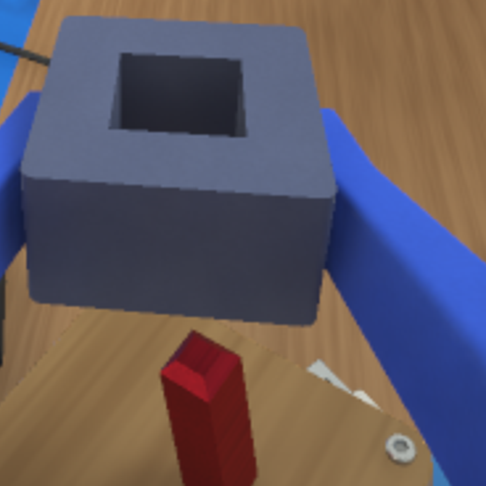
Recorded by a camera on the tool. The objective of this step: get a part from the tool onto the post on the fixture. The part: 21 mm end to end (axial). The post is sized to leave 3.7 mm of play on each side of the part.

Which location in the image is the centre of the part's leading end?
(173, 211)
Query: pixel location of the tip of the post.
(198, 355)
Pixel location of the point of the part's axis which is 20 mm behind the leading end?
(178, 95)
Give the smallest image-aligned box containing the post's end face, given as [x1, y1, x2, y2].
[175, 335, 221, 377]
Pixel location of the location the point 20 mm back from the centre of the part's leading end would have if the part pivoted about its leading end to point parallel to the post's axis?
(153, 98)
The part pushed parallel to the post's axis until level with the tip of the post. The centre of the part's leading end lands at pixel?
(196, 340)
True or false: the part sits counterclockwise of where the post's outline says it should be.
True.
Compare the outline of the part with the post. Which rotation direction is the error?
Counterclockwise
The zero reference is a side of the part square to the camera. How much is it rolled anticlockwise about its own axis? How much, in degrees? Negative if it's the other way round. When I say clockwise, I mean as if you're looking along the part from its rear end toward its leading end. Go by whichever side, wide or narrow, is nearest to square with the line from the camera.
0
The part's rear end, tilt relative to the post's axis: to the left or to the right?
Right
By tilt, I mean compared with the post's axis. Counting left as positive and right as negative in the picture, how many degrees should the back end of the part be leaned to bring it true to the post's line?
9°
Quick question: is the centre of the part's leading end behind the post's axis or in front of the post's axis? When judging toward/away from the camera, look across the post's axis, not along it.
Behind
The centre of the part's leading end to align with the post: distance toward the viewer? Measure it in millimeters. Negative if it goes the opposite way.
2.7
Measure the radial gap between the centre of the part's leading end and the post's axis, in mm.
2.7 mm
